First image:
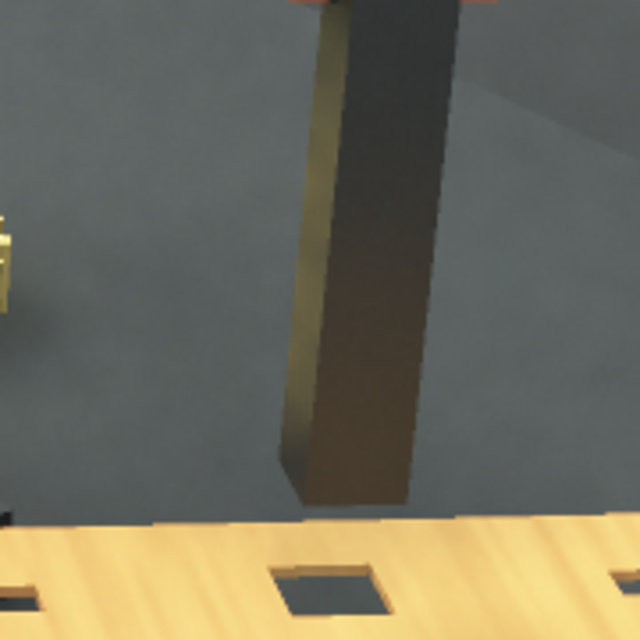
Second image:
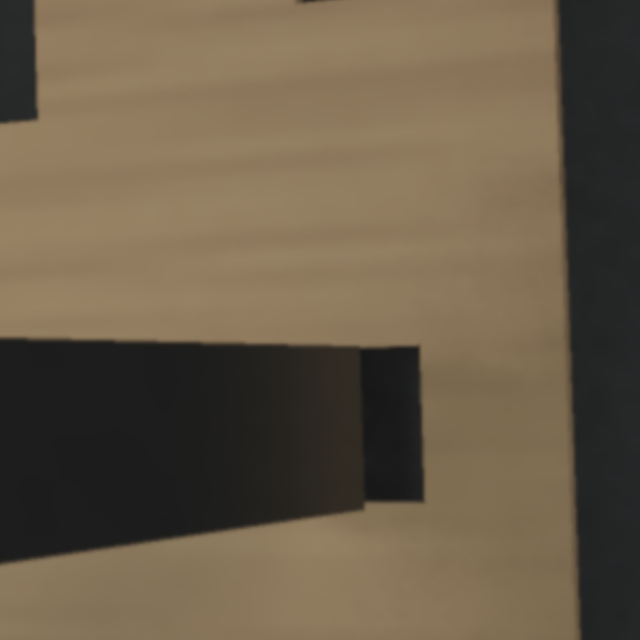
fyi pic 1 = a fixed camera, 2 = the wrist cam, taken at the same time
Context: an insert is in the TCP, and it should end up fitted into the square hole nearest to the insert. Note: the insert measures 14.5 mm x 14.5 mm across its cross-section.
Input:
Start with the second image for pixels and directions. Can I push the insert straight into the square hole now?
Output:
Yes. It's lined up and straight, so push it straight in.
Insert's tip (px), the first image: (342, 481)
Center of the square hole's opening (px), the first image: (331, 590)
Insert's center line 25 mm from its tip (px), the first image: (359, 314)
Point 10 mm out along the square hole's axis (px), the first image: (338, 525)
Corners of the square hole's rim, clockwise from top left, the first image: (266, 566), (370, 564), (397, 614), (291, 617)
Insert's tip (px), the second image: (284, 429)
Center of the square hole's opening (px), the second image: (346, 425)
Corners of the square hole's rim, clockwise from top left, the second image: (270, 350), (419, 344), (425, 503), (275, 503)
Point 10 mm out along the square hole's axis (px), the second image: (308, 428)
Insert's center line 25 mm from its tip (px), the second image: (170, 436)
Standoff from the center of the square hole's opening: 16 mm
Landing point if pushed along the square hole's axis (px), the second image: (347, 425)
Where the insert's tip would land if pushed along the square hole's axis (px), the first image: (331, 589)
